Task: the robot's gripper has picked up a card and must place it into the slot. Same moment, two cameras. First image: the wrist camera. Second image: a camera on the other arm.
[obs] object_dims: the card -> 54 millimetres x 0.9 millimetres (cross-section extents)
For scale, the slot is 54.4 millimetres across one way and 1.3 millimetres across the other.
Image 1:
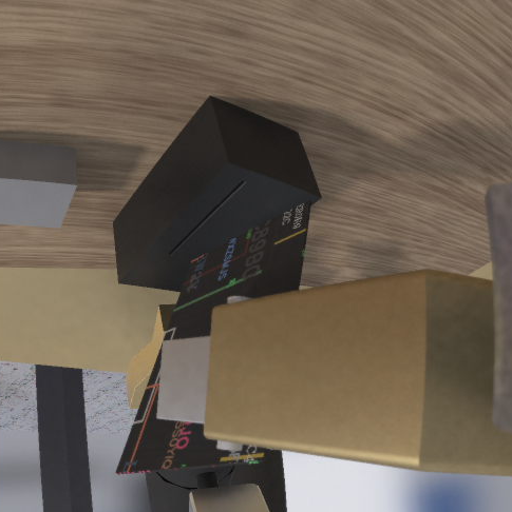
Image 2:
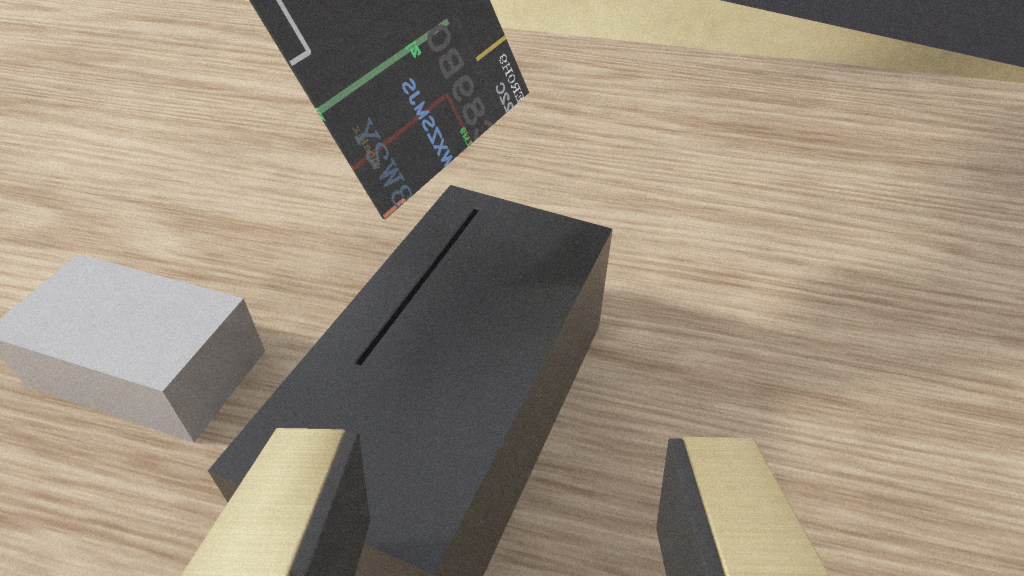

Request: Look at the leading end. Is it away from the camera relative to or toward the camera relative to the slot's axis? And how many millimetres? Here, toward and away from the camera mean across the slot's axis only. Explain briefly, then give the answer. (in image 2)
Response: Image 2: leading end at (463, 150), slot at (424, 276)
Image 1: leading end at (246, 233), slot at (203, 221)
Let g be the gap along the axis, d the offset away from image 2's camera, and s the offset to the right in image 2
s ≈ 11.3 mm
In image 2 it looks 27.4 mm out along the axis: 0.73 g + 0.69 d - 0.04 s = 27.4
In image 1 it looks 6.2 mm out along the axis: 0.83 g - 0.55 d + 0.07 s = 6.2
Solving: g = 19.6 mm, d = 19.7 mm
Answer: away, 19.7 mm
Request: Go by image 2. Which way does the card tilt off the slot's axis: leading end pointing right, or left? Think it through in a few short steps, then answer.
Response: Leading end at (463, 150)
30 mm back along its center line: (398, 23)
If it were straight, that would be at (455, 19)
The difference has a component of 56.5 px left
At about 5.01 px/mm, that's 56.5 / 5.01 = 11.3 mm
Its back end leans asin(11.3 / 30) = 22° that way, so its leading end points right
Answer: right
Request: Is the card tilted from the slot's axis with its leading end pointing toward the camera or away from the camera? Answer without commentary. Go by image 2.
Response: toward
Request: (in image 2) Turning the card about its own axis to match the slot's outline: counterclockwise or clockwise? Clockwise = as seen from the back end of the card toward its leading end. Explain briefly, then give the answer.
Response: Across its leading end, its midline runs from (388, 215) to (525, 95)
Matched to the slot, that would run from (405, 214) to (508, 99)
So it's rolled about 12° clockwise
Answer: counterclockwise
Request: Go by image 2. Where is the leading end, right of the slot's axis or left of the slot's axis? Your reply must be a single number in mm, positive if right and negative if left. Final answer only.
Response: 11.3
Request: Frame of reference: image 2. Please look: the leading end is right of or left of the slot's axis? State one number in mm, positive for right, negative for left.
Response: 11.3
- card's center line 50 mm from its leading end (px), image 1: (213, 351)
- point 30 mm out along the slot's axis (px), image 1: (215, 288)
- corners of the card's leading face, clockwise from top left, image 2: (387, 216), (523, 96), (526, 95), (390, 215)
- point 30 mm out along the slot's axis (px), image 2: (410, 165)
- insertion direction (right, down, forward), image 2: [0.00, 0.71, 0.71]
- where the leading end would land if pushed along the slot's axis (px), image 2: (467, 218)
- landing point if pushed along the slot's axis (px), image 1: (235, 188)
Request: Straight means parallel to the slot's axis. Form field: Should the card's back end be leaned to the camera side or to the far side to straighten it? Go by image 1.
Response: The back end should be leaned 18° to the far side.
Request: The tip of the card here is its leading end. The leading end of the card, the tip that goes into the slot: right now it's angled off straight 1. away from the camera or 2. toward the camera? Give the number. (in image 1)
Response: 1
